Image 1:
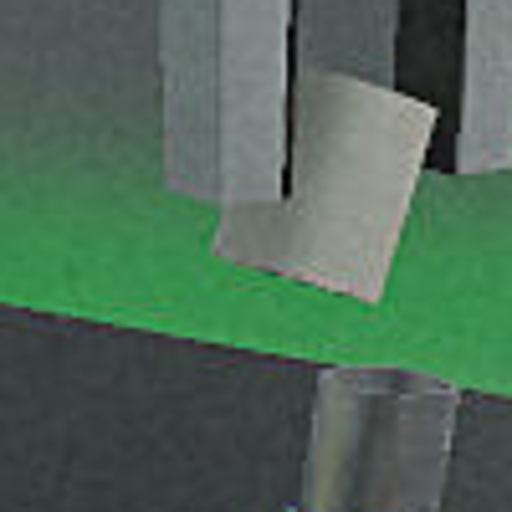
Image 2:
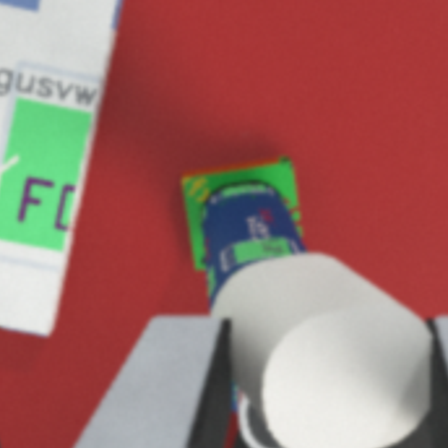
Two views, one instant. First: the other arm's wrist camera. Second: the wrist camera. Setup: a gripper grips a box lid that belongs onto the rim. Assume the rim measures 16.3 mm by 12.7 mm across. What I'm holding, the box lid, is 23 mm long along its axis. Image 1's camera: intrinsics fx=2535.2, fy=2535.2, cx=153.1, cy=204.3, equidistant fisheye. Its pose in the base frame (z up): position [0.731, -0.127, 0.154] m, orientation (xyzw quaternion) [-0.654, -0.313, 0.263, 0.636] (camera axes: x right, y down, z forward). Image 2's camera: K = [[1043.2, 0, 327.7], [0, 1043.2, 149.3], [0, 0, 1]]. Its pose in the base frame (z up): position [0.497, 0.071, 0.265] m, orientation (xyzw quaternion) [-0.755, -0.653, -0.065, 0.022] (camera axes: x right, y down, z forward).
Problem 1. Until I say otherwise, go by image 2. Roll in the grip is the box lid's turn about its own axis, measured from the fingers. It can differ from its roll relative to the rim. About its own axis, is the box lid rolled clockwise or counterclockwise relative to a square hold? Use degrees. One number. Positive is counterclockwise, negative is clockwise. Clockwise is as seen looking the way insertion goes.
4
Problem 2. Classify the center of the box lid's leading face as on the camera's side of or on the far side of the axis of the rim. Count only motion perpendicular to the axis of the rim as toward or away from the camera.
camera's side
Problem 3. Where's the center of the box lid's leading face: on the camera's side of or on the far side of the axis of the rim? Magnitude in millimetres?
camera's side, 17 mm
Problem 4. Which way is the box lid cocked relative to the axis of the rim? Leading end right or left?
left
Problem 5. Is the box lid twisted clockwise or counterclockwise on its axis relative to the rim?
clockwise
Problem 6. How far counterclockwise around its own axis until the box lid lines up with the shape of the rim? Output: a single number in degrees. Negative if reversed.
3
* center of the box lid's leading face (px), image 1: [294, 279]
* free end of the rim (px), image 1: [389, 380]
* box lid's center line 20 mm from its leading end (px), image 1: [346, 112]
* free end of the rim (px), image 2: [297, 412]
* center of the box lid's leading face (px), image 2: [287, 318]
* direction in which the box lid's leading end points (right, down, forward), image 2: [-0.35, -0.15, 0.93]
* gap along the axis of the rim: 8 mm
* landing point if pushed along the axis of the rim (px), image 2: [281, 300]
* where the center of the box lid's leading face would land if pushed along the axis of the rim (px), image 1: [284, 344]
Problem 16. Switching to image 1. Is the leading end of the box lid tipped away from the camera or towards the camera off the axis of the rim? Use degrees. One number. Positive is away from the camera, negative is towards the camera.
-9
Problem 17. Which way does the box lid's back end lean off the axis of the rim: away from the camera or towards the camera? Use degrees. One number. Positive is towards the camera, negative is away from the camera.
-9
